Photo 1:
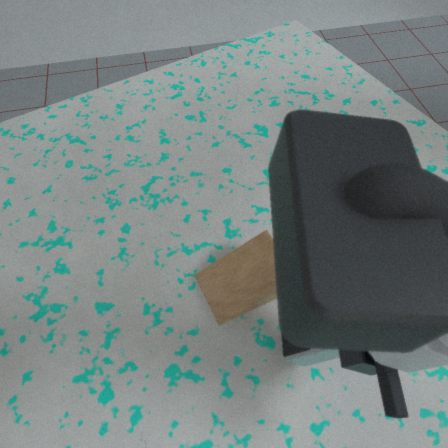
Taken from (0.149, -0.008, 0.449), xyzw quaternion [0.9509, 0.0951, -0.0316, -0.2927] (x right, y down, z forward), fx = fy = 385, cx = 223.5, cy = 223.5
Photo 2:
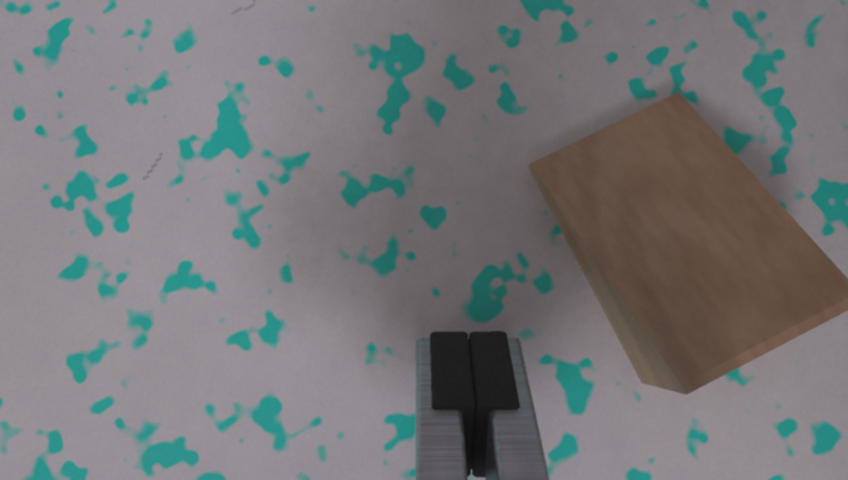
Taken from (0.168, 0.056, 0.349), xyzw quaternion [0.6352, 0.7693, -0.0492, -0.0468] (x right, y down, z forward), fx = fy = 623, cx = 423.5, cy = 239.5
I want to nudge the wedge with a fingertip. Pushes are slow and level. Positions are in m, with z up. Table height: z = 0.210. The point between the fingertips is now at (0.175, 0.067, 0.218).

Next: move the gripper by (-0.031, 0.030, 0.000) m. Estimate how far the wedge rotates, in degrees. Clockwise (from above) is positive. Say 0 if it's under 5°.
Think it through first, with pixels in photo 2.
The push goes from (466, 367) to (630, 245).
In photo 2, it goes mostly right.
The center of mass is at (688, 259).
The push's line passes above the center of mass.
Pushing right, above the center of mass, turns it clockwise.
Answer: 26
